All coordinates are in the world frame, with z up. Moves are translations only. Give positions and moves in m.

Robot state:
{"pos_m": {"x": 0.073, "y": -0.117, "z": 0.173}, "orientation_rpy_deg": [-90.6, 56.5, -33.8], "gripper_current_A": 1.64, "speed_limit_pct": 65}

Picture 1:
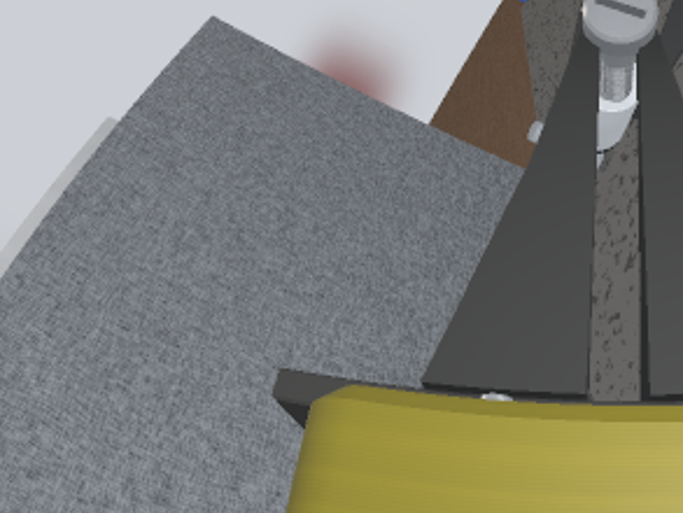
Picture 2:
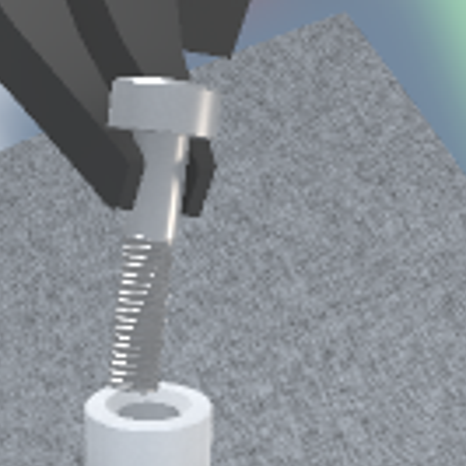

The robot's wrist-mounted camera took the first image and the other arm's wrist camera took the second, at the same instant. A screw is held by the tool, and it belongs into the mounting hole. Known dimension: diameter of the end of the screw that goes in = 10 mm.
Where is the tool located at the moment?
{"x": 0.073, "y": -0.117, "z": 0.173}
